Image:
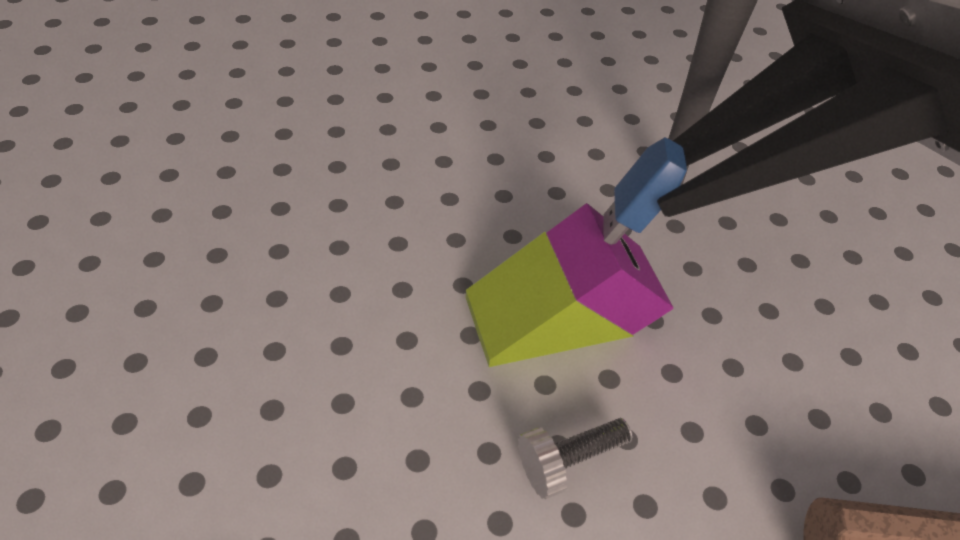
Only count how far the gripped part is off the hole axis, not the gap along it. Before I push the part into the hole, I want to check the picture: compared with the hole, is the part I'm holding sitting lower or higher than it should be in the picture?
higher
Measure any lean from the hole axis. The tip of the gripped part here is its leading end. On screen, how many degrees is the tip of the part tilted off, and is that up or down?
12°, down
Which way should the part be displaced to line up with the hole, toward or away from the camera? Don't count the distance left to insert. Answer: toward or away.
away
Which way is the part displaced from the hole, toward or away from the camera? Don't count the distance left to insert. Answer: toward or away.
toward
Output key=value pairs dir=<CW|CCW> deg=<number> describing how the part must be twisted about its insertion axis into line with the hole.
dir=CCW deg=26
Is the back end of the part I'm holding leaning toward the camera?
Yes.
